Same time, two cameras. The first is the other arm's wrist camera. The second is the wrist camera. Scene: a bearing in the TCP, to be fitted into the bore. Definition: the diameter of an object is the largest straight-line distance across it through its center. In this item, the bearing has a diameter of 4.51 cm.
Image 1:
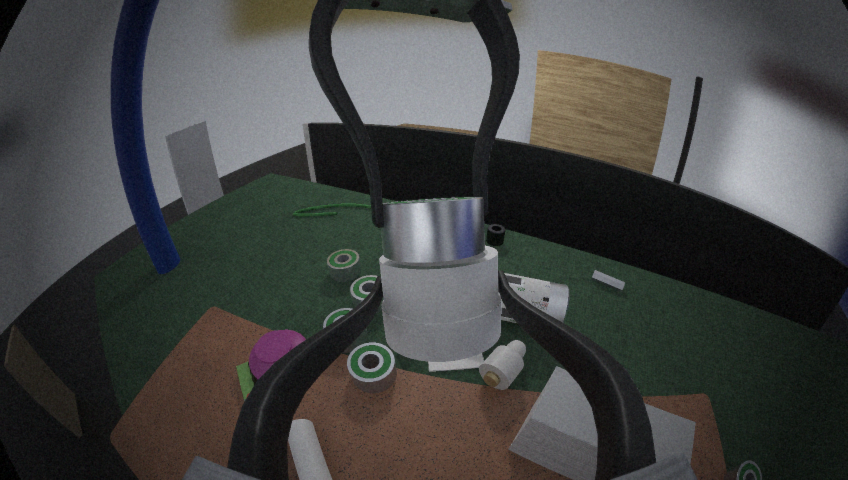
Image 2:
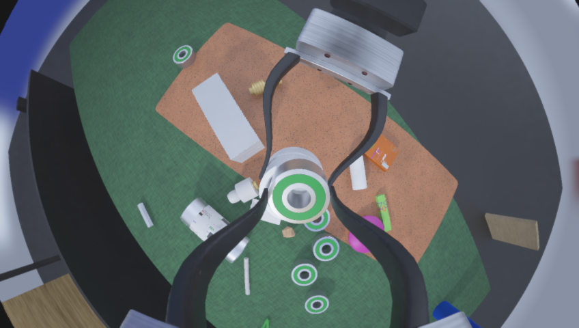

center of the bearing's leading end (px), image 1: (434, 250)
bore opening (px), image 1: (438, 253)
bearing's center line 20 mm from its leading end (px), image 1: (431, 205)
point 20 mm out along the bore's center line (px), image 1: (435, 212)
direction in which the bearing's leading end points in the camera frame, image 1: [0.06, 0.98, 0.18]
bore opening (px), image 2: (292, 194)
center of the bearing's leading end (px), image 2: (299, 184)
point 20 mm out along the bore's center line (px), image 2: (291, 206)
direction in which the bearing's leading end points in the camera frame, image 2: [0.02, -0.36, 0.93]
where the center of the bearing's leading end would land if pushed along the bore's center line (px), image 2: (299, 182)
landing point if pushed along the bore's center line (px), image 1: (434, 259)

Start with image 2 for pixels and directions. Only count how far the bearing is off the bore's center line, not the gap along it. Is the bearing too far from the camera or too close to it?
Too close to the camera, by 11.3 mm.

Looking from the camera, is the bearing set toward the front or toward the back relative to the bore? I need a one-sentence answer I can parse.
It is set toward the front.

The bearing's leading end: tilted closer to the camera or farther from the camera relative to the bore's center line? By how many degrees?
0.0°

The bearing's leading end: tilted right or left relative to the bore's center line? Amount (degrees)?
0.0°

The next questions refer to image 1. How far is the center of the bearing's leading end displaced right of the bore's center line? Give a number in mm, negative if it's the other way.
-1.8
